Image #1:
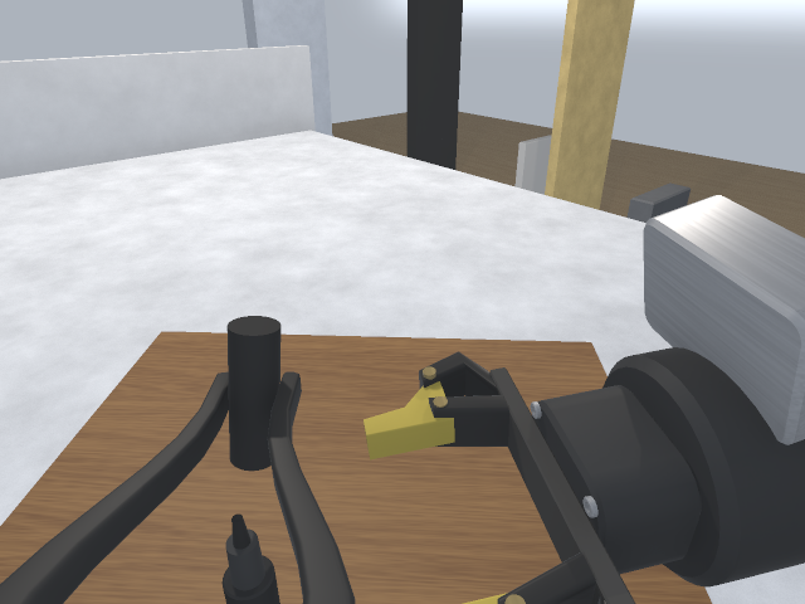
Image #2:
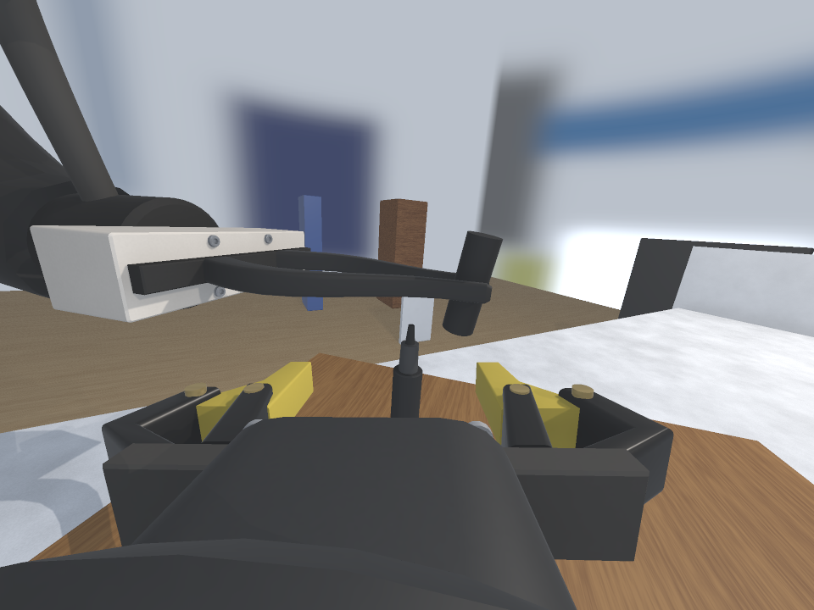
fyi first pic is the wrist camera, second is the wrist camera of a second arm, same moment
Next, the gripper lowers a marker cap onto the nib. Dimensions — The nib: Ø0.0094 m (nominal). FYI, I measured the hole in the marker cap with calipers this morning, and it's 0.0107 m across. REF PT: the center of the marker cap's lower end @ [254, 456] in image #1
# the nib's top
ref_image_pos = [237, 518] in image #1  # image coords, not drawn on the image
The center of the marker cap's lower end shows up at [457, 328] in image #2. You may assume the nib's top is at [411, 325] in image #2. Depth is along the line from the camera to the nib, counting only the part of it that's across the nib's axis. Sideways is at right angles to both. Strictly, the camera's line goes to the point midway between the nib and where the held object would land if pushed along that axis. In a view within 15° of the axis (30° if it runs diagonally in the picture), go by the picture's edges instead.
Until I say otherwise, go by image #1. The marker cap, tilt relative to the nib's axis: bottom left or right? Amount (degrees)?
Left, 8°
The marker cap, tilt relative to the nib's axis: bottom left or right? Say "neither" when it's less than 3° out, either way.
Left
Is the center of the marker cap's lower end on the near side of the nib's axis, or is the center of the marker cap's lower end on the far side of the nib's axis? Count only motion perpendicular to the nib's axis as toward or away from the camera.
Far side
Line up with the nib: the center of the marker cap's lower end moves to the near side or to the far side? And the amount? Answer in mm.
Near side, 19.7 mm
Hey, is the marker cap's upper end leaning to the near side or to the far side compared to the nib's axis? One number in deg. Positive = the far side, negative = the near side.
6
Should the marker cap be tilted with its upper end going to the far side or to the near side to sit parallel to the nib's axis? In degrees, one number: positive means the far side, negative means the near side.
-6
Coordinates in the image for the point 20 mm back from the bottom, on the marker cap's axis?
[254, 396]
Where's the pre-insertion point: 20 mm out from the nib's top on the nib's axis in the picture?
[225, 461]
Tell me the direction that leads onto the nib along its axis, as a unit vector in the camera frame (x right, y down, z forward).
[0.00, 0.88, 0.47]
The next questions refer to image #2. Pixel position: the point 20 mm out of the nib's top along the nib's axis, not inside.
[414, 282]
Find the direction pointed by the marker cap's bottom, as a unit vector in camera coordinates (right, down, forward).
[-0.19, 0.91, 0.38]
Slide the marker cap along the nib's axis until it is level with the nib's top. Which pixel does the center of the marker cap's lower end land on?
[457, 331]
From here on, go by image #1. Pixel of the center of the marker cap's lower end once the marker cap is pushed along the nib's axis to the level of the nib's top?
[255, 460]
